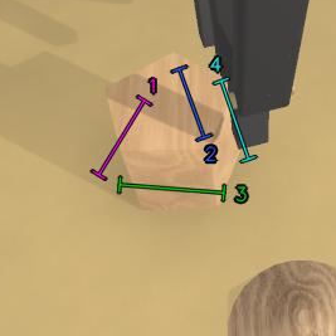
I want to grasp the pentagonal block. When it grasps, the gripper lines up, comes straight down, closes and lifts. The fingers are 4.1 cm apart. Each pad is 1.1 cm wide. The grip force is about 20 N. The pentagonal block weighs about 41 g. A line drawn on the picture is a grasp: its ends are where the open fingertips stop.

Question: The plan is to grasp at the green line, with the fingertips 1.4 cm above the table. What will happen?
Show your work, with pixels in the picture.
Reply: Open fingertips: (119, 184) and (223, 192)
Way in: clear.
The fingers overlap it by 2.9 cm from their tips.
Width at the pads: 3.4 cm
Once gripped, the pads press on it about 20° from head-on.
Weight: about 41 g
Center of mass: (176, 136), 2.0 cm horizontally from the middle of where it's gripped
The pads can hold that.
Answer: It's held firmly, and lifts cleanly.
